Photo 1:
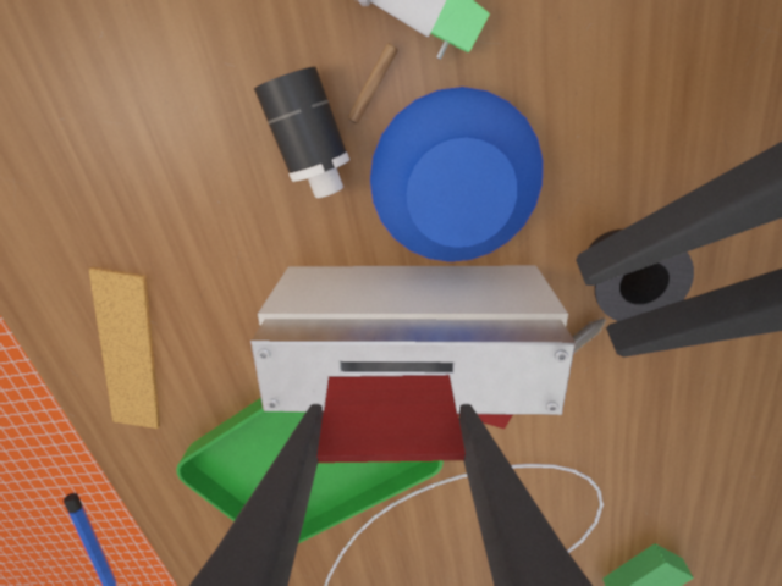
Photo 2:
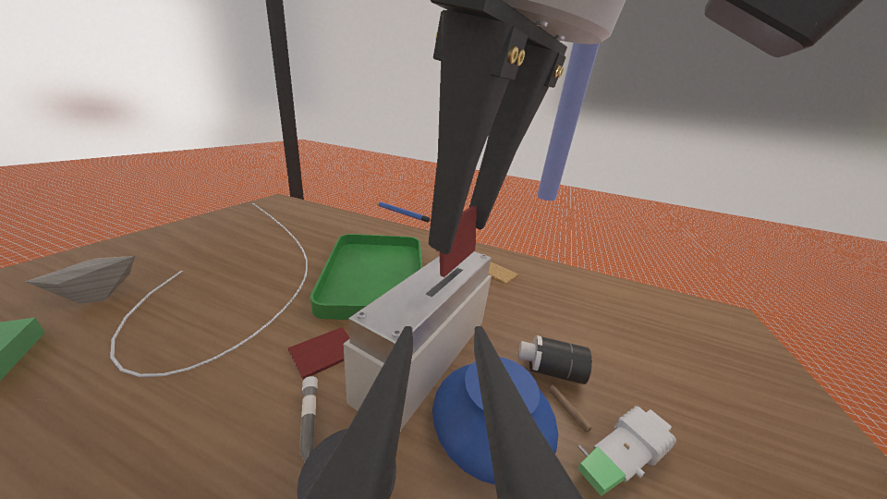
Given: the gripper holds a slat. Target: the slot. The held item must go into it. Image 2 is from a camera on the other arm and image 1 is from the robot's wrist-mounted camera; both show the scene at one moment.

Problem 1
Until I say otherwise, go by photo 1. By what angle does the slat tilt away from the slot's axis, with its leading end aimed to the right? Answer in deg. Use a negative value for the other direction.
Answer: -4

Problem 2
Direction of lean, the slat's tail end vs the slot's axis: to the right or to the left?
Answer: right
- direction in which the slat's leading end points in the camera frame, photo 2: [0.03, 0.90, 0.44]
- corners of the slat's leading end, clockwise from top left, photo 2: (440, 276), (471, 249), (475, 250), (444, 277)
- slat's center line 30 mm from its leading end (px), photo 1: (391, 442)

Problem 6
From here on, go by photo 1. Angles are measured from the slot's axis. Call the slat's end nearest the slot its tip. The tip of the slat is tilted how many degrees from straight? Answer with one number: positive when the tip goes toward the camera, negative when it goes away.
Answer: +6°

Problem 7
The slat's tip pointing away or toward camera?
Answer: toward
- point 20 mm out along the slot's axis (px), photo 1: (394, 398)
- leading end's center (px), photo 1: (389, 378)
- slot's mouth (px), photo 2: (445, 280)
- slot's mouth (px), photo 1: (396, 367)
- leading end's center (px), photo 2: (459, 262)

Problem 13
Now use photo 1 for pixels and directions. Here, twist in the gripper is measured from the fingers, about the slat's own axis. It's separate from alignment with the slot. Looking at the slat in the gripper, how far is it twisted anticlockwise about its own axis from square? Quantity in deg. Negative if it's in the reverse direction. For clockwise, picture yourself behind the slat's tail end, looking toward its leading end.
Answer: 0
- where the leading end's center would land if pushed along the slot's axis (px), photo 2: (456, 283)
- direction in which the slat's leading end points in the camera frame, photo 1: [-0.02, -0.54, 0.84]
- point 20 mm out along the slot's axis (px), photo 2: (448, 257)

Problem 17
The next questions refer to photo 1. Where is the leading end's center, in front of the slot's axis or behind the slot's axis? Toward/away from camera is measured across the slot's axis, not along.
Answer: in front
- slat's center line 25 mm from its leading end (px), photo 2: (458, 230)
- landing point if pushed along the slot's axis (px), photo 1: (391, 352)
